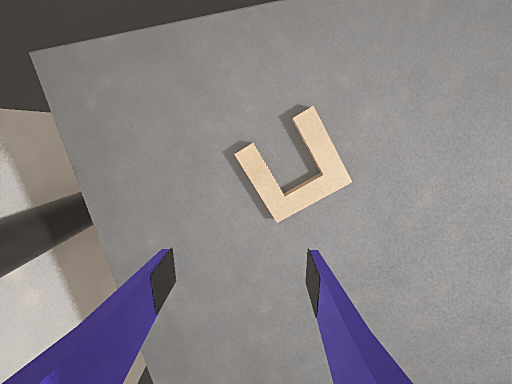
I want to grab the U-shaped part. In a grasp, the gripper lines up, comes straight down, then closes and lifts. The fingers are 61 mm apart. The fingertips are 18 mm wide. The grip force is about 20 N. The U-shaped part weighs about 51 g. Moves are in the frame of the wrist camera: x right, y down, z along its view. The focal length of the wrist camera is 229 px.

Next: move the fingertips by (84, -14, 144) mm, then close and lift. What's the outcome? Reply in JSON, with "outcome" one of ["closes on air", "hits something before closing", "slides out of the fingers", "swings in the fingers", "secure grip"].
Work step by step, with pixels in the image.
Open fingertips: (298, 209) and (354, 209)
Their height above the table: 6 mm
Way in: a finger hits the U-shaped part at (299, 210).
Answer: {"outcome": "hits something before closing"}
